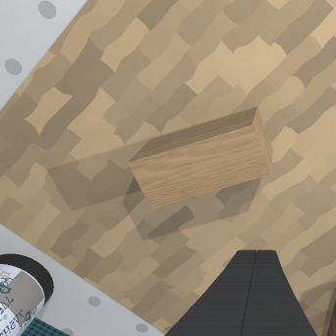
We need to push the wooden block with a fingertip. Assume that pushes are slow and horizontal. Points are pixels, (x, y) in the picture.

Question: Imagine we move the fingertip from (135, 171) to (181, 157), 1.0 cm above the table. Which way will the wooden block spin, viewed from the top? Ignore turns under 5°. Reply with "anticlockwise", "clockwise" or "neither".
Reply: neither
